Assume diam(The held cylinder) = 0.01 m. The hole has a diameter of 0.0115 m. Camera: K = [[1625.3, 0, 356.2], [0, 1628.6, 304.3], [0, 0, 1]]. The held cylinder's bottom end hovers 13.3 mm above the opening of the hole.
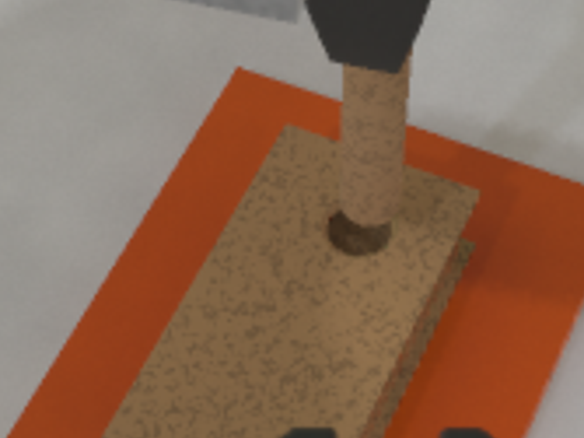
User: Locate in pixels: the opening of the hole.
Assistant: (359, 225)
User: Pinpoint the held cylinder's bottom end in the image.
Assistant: (369, 203)
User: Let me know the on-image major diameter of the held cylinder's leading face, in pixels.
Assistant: 52 px
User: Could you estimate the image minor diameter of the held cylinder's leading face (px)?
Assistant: 43 px
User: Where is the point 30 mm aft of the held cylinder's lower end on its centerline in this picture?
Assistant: (375, 92)
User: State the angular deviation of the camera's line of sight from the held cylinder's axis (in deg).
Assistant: 33.4°
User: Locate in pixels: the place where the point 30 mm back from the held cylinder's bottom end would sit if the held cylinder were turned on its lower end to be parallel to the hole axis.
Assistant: (368, 86)
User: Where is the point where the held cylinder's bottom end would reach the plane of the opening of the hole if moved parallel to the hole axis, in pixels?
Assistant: (369, 248)
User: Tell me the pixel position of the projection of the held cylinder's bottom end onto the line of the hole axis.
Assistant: (358, 179)
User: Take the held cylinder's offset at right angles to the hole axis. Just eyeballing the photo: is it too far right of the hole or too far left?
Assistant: It's too far right.
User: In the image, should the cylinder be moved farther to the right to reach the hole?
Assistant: No
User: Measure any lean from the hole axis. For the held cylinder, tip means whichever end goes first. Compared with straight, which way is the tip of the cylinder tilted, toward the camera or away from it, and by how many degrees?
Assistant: Away from the camera, 2.5°
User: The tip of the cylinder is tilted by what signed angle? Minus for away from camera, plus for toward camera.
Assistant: -2.5°
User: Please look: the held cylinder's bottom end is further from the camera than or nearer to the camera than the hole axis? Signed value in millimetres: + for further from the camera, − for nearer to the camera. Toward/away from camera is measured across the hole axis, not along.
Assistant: -4.8
